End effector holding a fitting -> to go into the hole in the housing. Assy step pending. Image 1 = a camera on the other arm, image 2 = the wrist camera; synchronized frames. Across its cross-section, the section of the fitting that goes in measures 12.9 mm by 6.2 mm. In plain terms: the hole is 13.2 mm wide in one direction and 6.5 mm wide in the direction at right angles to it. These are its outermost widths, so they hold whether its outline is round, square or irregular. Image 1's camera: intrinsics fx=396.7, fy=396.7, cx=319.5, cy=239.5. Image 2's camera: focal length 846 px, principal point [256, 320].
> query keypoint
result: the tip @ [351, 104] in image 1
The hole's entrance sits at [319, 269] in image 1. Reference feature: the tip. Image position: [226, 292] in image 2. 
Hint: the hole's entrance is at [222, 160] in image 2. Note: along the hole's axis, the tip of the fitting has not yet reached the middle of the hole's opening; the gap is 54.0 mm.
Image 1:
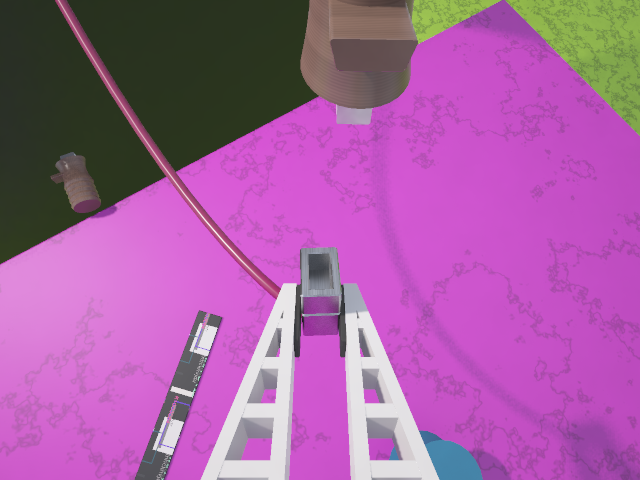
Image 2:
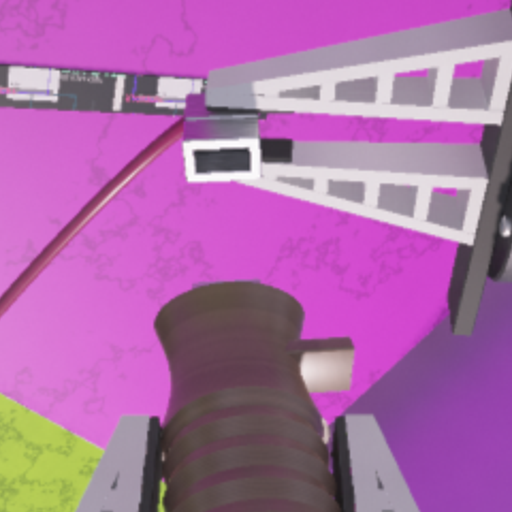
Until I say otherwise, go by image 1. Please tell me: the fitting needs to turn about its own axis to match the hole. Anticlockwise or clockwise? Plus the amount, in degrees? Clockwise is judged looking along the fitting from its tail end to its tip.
Anticlockwise, 3°

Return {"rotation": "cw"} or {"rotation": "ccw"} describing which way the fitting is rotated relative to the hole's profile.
{"rotation": "cw"}

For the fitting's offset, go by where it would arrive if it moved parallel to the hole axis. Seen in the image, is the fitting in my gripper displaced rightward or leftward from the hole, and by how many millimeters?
Rightward, 6.0 mm

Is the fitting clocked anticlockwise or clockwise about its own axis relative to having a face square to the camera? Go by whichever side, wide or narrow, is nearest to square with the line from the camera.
Anticlockwise

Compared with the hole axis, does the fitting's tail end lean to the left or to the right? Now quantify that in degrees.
Right, 1°

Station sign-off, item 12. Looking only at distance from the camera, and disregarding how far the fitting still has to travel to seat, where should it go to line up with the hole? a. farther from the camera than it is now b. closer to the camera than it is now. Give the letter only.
a

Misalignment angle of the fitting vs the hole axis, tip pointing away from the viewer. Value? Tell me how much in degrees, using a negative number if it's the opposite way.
4

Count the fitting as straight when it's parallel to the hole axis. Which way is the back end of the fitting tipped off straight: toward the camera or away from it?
The back end is tipped toward the camera.
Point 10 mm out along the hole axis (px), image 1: [320, 247]
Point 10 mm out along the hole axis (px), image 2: [221, 184]
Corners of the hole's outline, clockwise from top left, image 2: [193, 150], [249, 147], [250, 171], [195, 173]
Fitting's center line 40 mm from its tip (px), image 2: [245, 462]
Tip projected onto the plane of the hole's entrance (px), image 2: [227, 139]
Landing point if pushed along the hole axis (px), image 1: [340, 273]

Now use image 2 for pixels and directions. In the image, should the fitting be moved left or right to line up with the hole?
Left

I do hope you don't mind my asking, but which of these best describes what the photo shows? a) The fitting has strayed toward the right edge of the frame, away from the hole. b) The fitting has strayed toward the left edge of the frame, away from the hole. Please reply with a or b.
a
